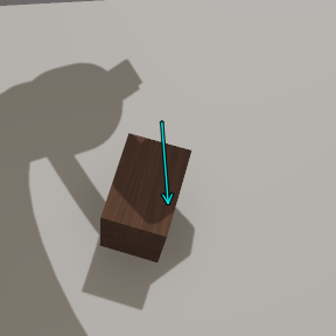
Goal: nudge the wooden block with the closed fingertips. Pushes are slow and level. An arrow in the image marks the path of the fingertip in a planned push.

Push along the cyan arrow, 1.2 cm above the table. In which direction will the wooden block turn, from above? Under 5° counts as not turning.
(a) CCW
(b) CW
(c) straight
b
